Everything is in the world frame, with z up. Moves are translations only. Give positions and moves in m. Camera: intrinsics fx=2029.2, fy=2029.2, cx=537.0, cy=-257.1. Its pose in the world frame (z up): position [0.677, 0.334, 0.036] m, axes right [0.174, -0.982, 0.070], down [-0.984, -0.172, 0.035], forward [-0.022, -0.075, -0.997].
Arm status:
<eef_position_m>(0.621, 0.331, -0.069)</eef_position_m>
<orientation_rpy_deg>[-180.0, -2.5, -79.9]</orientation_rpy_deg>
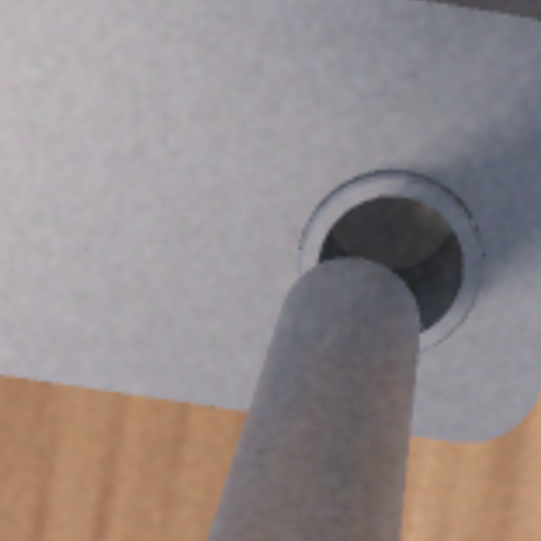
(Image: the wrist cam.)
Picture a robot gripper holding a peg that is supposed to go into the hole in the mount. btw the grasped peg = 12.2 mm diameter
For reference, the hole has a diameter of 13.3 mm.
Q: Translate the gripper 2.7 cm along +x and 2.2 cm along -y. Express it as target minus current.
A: (0.027, -0.022, 0.000)
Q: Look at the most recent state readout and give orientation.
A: [-180.0, -2.5, -79.9]
